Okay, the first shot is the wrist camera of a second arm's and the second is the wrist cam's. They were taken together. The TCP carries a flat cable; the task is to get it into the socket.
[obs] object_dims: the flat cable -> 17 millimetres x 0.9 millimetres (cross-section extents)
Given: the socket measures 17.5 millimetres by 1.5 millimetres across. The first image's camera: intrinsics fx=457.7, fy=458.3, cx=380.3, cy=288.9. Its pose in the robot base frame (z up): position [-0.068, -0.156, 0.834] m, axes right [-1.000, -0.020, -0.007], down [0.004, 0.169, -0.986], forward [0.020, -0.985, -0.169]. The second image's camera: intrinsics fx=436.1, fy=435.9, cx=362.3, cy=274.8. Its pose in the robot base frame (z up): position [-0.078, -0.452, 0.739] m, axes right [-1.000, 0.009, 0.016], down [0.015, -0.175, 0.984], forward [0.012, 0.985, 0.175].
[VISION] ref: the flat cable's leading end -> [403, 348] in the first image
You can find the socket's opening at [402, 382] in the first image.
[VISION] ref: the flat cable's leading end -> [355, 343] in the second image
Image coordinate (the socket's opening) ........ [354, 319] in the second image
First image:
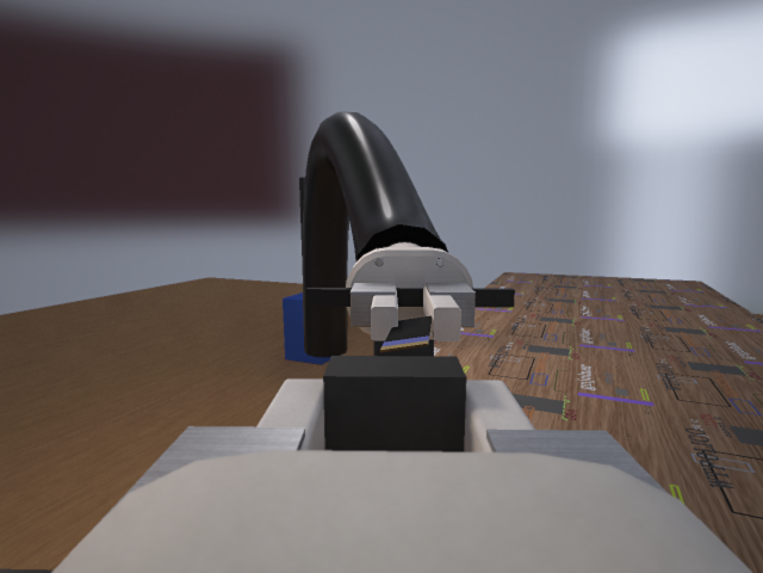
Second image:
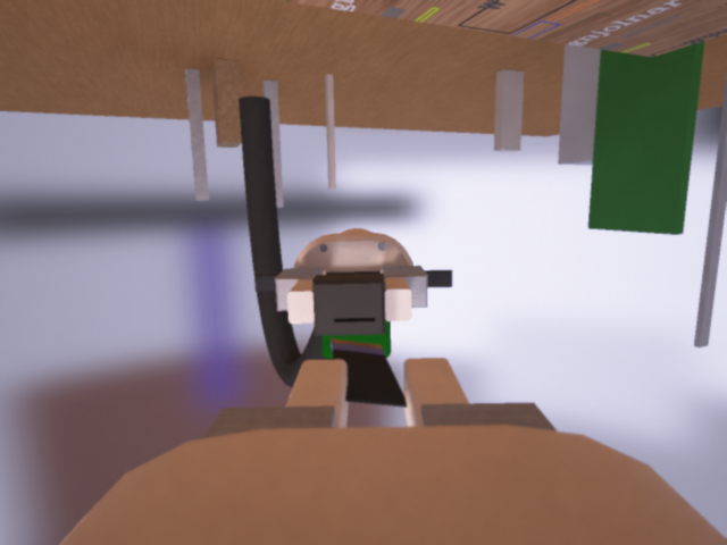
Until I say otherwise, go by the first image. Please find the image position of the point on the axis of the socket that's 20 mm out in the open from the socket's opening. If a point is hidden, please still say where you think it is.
[400, 357]
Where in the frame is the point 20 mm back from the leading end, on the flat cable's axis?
[408, 333]
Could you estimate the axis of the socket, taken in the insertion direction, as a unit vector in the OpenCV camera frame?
[-0.02, 0.17, -0.99]
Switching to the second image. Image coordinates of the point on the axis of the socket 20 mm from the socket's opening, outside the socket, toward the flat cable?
[353, 334]
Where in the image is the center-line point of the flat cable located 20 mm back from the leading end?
[362, 364]
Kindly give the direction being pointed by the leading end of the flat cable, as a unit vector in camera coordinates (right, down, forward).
[-0.12, -0.17, 0.98]
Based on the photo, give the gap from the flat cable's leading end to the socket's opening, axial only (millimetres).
43
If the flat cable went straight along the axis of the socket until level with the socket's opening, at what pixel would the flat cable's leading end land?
[358, 310]
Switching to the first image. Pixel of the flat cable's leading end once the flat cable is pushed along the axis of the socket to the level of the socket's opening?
[408, 397]
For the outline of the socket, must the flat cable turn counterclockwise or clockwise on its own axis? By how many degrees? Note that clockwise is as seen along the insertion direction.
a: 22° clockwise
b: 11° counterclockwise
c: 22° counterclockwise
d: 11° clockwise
b
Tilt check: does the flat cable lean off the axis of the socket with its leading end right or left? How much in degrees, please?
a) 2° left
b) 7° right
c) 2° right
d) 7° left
d
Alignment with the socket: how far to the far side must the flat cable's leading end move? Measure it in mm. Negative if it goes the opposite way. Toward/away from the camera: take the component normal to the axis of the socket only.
-4
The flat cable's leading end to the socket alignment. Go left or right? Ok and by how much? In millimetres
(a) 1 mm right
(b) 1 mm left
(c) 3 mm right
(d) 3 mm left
b
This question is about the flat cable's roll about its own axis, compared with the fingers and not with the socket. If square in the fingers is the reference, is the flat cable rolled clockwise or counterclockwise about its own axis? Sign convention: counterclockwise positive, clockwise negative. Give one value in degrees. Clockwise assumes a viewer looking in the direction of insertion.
-11
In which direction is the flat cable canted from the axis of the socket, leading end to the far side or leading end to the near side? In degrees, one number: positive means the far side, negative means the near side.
-1
